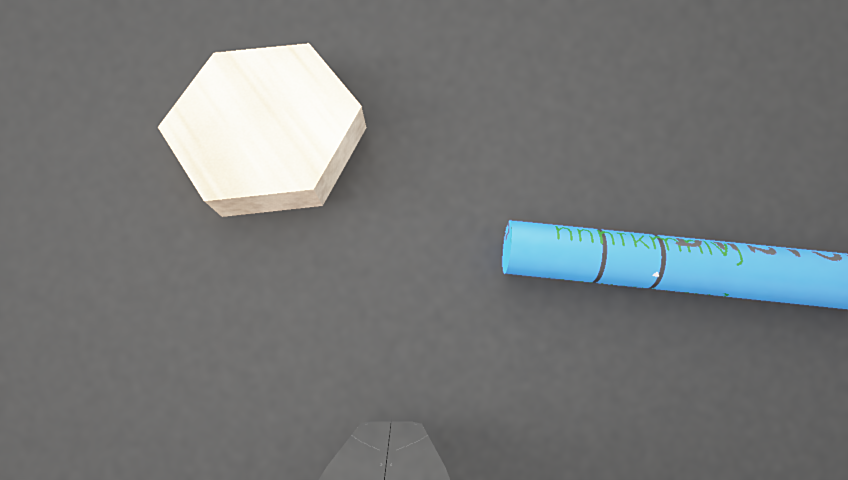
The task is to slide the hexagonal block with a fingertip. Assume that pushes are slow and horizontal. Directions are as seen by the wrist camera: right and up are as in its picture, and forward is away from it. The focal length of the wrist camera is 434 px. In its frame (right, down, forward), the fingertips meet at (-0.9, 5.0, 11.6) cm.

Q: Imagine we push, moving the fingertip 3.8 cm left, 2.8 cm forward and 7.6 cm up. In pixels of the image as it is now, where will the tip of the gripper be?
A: (283, 163)

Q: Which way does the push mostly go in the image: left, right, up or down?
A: up

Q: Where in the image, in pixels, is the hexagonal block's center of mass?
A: (266, 127)

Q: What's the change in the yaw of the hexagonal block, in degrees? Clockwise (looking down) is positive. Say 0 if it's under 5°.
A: 0
